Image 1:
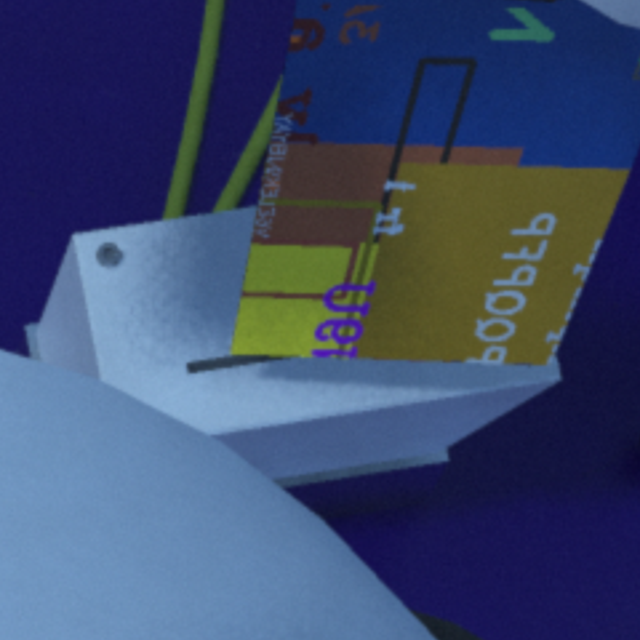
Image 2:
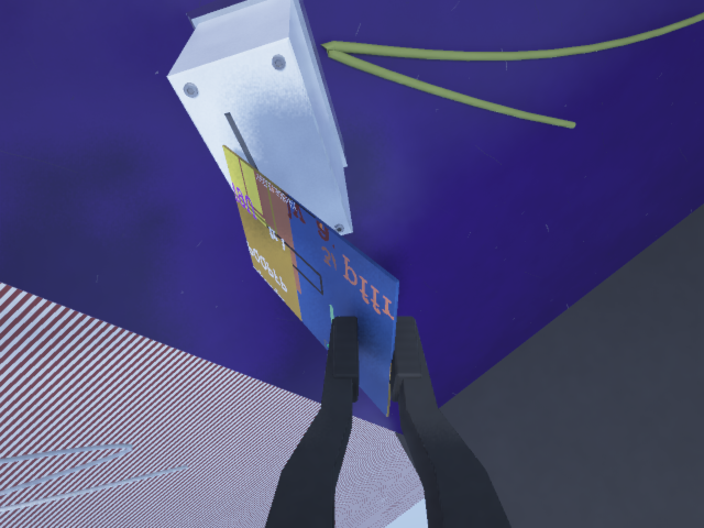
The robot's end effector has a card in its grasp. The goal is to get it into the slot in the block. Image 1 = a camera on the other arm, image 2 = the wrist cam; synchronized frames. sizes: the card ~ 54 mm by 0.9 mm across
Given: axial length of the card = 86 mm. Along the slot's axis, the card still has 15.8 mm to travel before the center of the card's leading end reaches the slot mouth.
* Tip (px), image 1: x=388, y=358
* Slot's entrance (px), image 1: x=333, y=345
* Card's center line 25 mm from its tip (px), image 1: x=423, y=239
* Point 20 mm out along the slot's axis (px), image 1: x=370, y=310
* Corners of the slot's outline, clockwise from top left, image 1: x=187, y=362, x=476, y=317, x=479, y=328, x=189, y=373
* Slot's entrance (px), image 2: x=259, y=177
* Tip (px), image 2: x=240, y=212
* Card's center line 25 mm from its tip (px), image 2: x=272, y=244
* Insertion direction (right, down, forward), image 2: [-0.09, -0.73, 0.68]
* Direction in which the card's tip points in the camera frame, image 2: [-0.60, -0.52, 0.61]
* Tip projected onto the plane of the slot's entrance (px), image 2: x=244, y=188
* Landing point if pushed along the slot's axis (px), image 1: x=358, y=384
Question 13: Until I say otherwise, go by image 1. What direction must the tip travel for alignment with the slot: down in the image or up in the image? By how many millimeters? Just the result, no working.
7.3 mm up
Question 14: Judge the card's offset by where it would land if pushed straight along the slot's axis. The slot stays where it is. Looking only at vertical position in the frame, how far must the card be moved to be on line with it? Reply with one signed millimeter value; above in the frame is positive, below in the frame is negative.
+7.3 mm
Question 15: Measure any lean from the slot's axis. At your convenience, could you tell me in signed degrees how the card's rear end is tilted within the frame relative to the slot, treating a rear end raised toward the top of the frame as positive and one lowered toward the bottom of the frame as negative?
+32°
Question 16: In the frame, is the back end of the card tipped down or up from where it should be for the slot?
up
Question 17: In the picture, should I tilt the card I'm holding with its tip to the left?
Yes
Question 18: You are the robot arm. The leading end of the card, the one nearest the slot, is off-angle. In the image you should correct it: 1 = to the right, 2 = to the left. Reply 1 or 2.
2
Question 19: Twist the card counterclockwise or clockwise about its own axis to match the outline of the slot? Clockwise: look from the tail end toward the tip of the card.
Counterclockwise
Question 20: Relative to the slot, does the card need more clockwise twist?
No.
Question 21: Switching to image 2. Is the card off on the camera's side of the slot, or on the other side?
the other side
